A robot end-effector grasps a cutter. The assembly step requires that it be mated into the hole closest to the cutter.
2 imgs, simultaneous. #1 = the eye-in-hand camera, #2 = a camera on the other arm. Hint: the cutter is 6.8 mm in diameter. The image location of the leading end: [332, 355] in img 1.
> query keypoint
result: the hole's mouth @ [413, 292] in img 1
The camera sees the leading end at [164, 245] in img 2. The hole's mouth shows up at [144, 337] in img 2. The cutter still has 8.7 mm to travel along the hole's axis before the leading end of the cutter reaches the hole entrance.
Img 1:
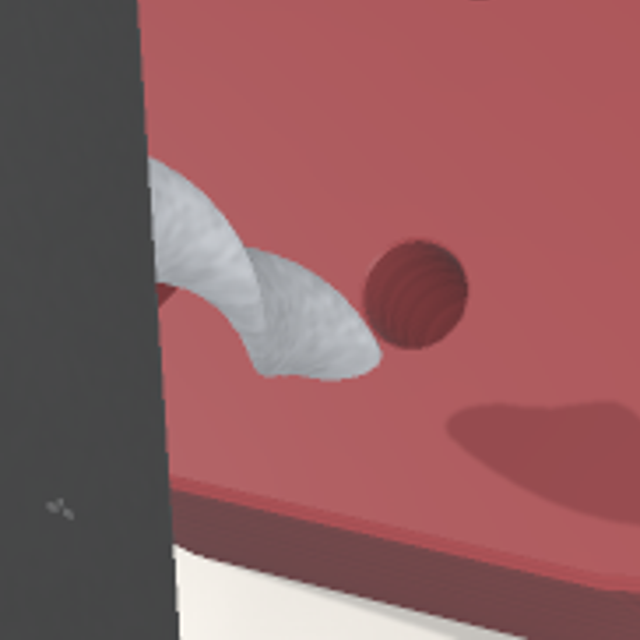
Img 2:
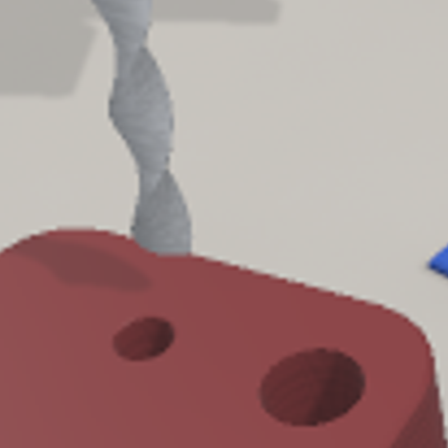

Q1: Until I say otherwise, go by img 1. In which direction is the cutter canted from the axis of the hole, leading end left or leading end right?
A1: Right
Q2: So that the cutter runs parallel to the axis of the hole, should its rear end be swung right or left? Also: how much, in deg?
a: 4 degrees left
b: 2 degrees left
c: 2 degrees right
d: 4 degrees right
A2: d
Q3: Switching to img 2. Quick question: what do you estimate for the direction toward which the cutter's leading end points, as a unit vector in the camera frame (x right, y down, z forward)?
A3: [-0.02, 0.72, 0.70]
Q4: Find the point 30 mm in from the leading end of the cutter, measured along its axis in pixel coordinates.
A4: [126, 33]
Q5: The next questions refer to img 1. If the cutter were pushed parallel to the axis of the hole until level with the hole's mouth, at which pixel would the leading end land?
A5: [383, 400]
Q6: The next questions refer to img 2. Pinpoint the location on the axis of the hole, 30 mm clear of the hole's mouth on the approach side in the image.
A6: [82, 138]
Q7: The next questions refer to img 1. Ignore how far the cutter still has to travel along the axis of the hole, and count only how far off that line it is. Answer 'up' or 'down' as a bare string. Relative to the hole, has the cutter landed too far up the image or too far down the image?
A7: down
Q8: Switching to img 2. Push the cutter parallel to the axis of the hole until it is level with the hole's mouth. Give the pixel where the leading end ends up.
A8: [179, 299]
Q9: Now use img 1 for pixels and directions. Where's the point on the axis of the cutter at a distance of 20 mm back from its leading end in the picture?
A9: [171, 243]
